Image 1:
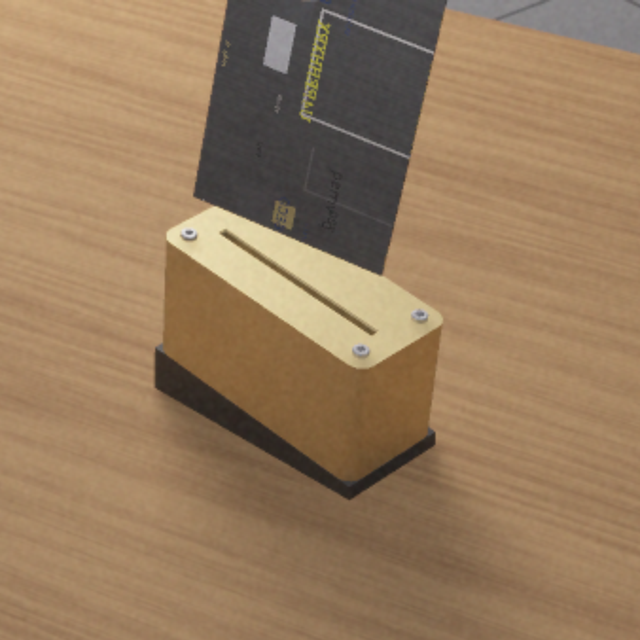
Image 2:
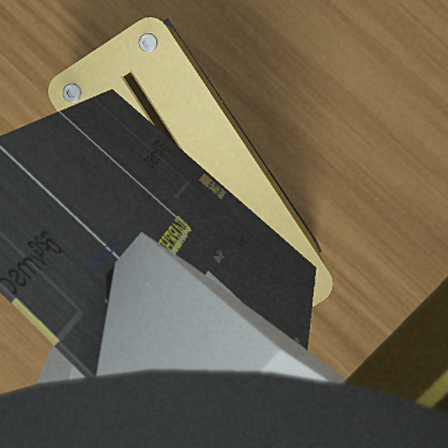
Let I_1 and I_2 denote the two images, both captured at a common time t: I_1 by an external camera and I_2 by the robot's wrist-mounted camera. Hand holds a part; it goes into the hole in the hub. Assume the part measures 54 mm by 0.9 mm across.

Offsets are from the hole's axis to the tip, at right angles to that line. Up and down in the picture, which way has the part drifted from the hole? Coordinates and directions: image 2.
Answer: Up

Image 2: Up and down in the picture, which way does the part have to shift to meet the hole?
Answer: Down

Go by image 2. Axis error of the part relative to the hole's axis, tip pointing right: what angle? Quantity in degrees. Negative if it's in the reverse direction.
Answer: 8

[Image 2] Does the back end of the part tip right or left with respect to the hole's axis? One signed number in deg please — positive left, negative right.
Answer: 8

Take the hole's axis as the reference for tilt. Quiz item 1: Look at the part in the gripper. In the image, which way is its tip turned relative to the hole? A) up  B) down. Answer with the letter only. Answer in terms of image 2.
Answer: A

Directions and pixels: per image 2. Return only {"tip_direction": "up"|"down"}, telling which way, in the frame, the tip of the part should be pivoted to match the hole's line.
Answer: {"tip_direction": "down"}

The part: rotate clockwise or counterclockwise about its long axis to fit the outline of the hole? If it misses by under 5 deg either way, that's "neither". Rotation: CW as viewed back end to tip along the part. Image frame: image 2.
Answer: Clockwise

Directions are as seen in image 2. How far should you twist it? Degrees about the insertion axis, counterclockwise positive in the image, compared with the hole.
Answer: -17

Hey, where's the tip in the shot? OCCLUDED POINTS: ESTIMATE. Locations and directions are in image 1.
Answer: [286, 235]

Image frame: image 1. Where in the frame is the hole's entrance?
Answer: [296, 281]

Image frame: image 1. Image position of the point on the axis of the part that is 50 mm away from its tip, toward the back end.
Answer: [323, 54]

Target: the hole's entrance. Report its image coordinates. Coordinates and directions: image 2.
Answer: [192, 176]

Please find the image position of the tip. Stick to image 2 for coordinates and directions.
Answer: [209, 176]

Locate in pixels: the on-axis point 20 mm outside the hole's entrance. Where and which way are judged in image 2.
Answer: [188, 189]

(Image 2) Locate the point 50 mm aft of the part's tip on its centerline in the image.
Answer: [153, 251]

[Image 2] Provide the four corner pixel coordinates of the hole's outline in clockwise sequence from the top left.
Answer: [123, 78], [131, 73], [264, 279], [256, 284]

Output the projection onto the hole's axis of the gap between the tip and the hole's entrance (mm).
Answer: 16 mm

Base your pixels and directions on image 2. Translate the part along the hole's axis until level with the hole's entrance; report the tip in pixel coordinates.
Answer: [211, 166]

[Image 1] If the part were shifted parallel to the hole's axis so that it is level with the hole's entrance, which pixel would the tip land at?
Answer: [282, 287]
